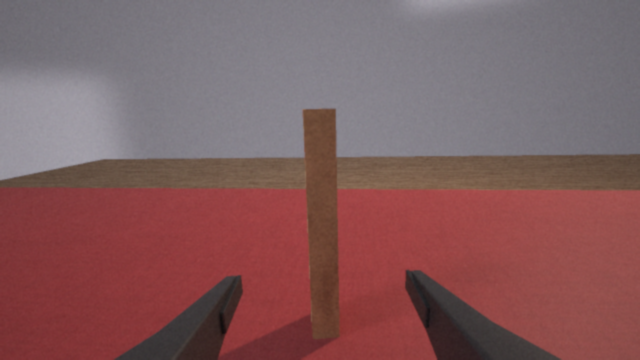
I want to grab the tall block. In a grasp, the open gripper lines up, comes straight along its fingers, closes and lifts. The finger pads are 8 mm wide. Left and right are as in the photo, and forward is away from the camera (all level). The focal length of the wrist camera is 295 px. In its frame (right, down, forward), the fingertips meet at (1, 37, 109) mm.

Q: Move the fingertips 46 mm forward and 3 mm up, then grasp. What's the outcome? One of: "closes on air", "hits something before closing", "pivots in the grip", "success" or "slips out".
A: success
